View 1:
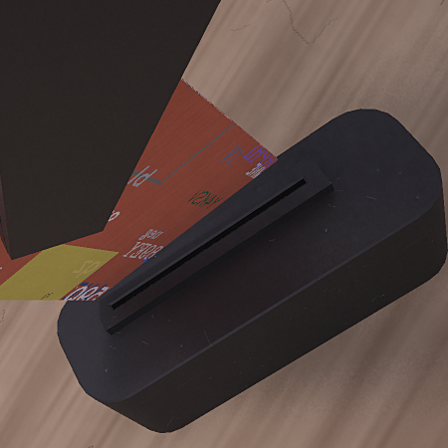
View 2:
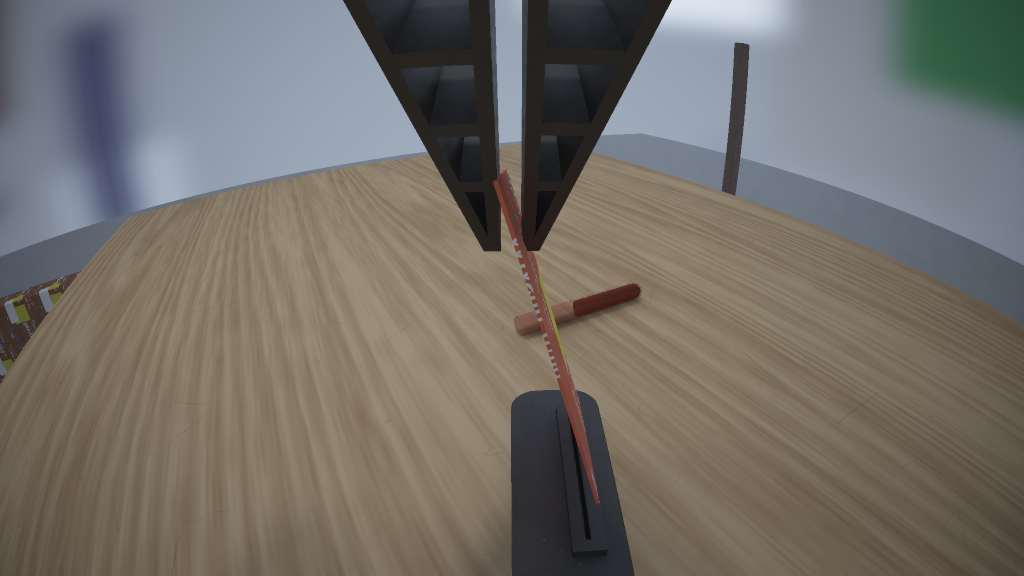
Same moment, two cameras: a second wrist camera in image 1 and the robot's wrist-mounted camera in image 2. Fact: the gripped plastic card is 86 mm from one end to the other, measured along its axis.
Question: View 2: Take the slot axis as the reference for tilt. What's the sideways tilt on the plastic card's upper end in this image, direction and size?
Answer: Left, 19°
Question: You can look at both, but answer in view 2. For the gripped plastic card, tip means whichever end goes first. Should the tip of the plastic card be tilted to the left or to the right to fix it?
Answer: The tip should be tilted to the left.
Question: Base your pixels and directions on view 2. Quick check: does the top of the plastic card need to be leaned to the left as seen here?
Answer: No.
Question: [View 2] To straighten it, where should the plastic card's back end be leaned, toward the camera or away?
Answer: It should be leaned toward the camera.
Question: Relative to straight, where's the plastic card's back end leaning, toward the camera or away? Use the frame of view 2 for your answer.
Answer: It's leaning away from the camera.
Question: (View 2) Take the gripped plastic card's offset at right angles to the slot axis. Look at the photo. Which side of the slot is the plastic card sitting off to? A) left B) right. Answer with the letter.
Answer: B
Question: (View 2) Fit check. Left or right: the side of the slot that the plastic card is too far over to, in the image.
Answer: Right
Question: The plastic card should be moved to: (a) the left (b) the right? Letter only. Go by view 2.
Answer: a
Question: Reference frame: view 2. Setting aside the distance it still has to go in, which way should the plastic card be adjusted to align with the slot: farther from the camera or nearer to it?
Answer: Nearer
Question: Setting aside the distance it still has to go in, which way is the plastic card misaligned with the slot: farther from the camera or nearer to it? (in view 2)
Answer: Farther
